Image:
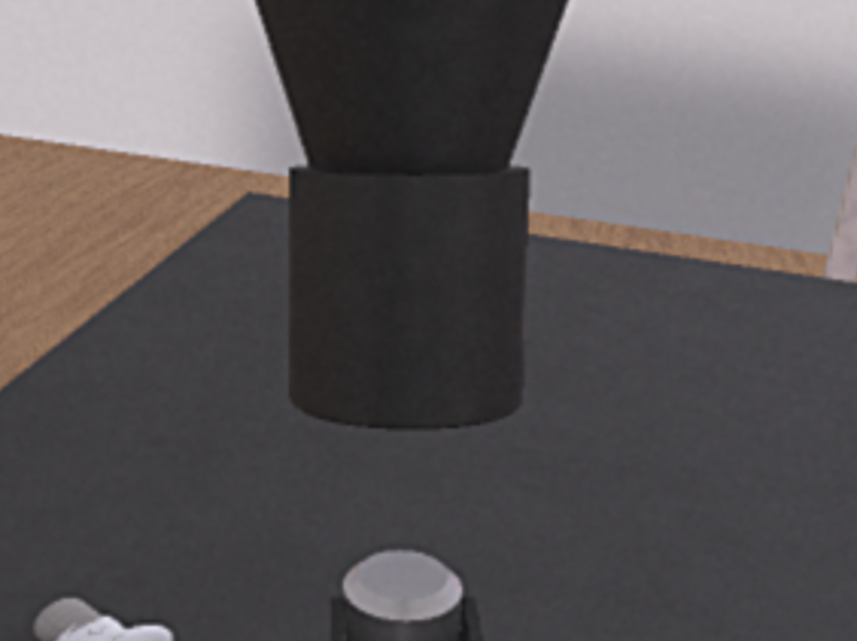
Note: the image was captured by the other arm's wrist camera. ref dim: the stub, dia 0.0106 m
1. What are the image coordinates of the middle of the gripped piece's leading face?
(405, 400)

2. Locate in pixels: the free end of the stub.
(402, 574)

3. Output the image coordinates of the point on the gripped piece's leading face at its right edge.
(522, 402)

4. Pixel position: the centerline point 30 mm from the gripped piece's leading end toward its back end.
(409, 44)

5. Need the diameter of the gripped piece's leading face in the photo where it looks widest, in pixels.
232 px

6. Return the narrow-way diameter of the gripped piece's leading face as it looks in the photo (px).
55 px

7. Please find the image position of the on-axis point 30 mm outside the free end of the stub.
(413, 256)

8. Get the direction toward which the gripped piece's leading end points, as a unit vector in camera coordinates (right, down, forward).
[0.00, 0.98, 0.19]

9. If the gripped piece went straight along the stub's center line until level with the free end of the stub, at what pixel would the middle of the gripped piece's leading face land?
(399, 562)

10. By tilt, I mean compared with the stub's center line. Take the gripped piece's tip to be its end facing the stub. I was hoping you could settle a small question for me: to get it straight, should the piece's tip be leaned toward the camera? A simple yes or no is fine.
No

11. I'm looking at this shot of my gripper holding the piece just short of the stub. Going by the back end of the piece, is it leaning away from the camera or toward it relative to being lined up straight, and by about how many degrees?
Away from the camera, 11°

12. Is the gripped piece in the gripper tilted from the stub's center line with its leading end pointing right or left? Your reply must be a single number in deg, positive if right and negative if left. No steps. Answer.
1

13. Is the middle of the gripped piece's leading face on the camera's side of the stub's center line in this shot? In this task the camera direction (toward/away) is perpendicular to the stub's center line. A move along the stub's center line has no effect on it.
No

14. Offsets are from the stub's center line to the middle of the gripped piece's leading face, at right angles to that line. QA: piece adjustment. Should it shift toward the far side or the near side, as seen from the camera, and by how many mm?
Near side, 1.9 mm
